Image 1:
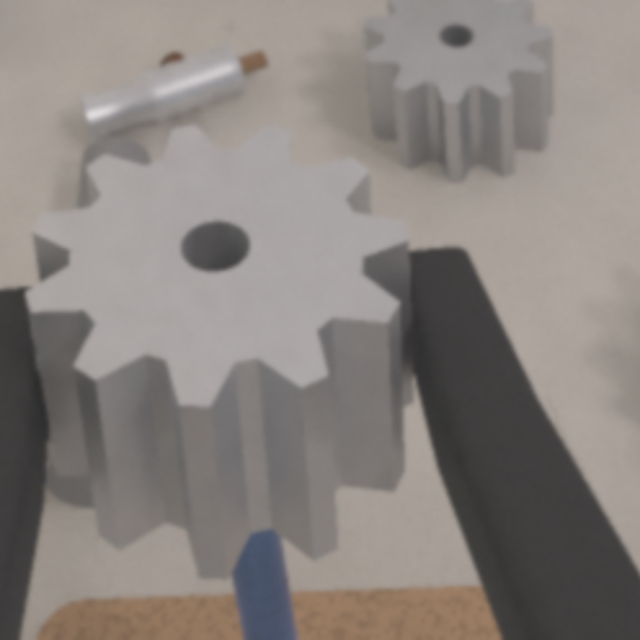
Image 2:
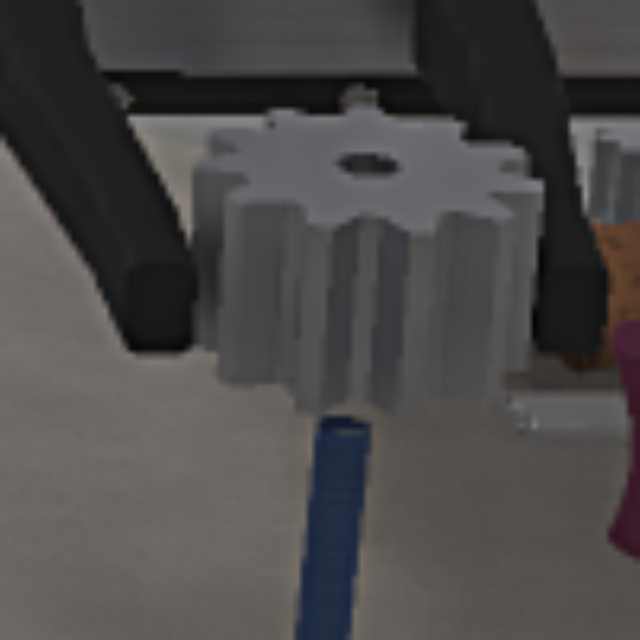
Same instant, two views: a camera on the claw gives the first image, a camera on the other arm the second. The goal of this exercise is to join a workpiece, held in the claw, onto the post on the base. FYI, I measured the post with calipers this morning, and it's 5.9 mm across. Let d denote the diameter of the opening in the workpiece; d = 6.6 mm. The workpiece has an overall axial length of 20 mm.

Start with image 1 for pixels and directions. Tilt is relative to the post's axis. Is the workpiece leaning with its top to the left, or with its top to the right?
Top to the right
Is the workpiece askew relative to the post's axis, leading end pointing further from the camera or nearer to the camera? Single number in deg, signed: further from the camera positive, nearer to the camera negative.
-6
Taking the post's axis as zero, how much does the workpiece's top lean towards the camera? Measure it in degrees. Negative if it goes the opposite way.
-6
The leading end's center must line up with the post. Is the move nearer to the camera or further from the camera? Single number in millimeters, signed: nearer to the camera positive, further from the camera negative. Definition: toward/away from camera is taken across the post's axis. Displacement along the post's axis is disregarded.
1
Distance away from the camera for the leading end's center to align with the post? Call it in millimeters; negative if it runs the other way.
-1
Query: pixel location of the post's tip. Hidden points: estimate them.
(243, 480)
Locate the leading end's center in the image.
(230, 406)
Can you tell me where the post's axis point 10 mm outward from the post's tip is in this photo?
(231, 416)
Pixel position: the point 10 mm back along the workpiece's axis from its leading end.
(223, 327)
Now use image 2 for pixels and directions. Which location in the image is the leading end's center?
(355, 343)
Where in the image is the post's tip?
(344, 426)
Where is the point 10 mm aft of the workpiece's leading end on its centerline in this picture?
(362, 254)
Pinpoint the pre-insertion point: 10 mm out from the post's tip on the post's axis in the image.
(353, 335)
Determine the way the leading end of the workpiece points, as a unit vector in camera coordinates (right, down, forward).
[-0.04, 0.96, 0.29]
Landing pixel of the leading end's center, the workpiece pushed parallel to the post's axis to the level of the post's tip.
(346, 430)
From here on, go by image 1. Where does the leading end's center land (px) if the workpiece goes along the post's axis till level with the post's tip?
(241, 468)
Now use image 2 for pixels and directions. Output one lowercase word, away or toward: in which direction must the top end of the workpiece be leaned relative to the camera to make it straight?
away
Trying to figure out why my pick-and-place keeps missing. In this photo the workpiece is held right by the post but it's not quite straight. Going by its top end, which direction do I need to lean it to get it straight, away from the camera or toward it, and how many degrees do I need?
Away from the camera, 7°
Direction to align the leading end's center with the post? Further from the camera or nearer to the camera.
further
